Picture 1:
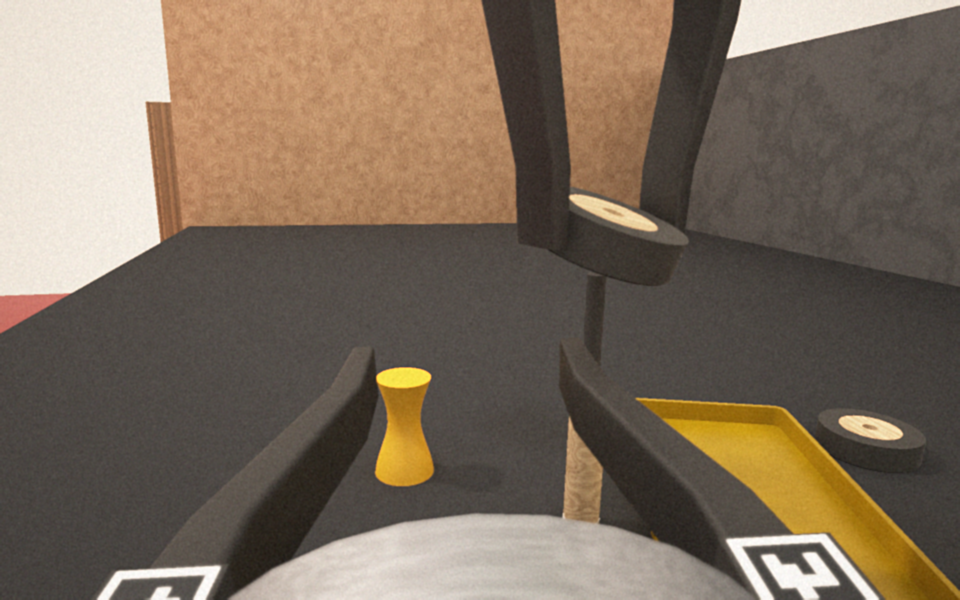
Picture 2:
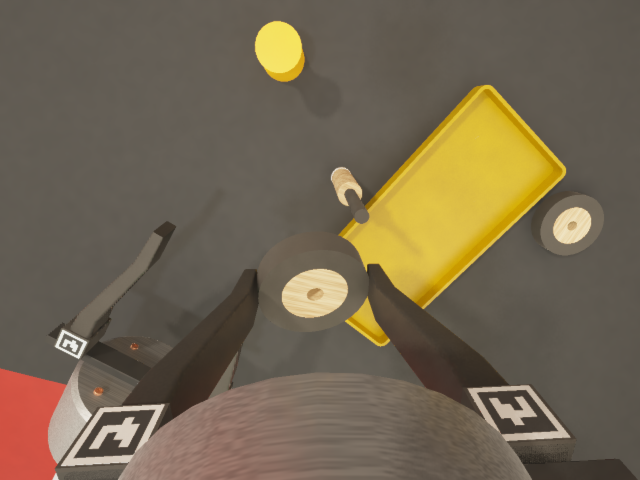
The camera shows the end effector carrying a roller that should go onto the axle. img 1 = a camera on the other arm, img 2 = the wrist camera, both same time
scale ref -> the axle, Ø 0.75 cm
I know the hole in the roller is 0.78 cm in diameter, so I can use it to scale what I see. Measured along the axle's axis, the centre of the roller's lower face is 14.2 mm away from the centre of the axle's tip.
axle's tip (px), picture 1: (596, 274)
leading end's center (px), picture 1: (596, 251)
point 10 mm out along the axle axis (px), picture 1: (598, 249)
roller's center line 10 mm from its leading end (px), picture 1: (608, 223)
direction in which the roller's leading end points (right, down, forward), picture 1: [-0.30, 0.88, 0.38]
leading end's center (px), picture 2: (310, 273)
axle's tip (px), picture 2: (361, 216)
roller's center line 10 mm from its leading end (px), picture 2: (313, 288)
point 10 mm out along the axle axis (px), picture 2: (364, 222)
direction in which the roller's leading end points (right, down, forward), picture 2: [-0.18, -0.59, 0.79]
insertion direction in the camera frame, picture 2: [-0.04, -0.33, 0.94]
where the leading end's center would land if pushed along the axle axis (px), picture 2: (309, 262)
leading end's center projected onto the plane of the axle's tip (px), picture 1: (594, 293)
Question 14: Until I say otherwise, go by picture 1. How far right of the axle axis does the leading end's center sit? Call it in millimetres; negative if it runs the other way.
-1
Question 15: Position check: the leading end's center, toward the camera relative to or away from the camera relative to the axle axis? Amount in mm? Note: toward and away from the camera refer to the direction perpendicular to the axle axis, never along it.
toward, 35 mm
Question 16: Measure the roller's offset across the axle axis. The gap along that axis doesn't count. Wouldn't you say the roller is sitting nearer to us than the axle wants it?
Yes
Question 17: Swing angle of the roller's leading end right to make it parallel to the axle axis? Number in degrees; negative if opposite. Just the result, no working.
18.0
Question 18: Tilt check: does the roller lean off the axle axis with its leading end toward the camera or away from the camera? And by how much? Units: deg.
away, 6.1°
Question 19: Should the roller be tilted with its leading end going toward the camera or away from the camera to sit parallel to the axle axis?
toward
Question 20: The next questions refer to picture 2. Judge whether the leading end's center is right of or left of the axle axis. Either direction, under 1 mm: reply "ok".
left
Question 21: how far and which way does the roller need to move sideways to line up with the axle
31 mm right
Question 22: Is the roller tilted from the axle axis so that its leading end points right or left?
left
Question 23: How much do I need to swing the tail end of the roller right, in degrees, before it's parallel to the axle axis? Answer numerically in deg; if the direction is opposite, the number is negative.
-4.1
